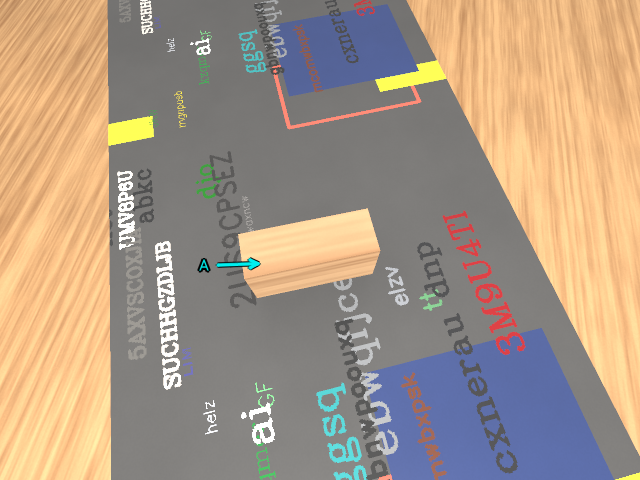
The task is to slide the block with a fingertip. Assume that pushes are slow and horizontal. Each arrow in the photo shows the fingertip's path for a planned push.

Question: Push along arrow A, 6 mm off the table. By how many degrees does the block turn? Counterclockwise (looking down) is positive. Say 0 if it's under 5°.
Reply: 0
